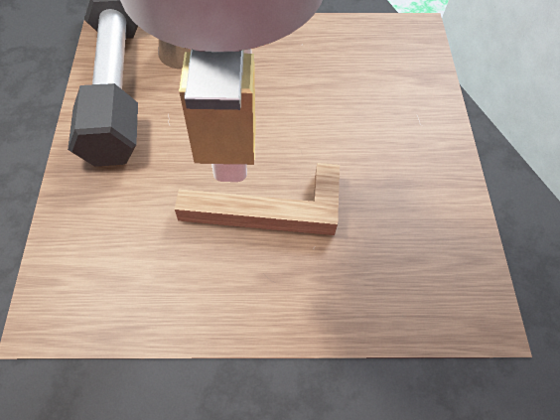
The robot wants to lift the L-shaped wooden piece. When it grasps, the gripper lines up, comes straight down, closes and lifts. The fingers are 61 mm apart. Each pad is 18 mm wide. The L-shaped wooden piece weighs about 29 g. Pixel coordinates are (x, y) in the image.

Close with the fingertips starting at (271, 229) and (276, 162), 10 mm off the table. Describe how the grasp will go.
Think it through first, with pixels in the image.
Way in: clear.
The fingers overlap it by 7 mm from their tips.
Width at the pads: 17 mm
Once gripped, the pads press on it head-on.
Weight: about 29 g
Center of mass: (272, 206), 6 mm horizontally from the middle of where it's gripped
The pads can hold that.
Answer: It's held firmly, and lifts cleanly.
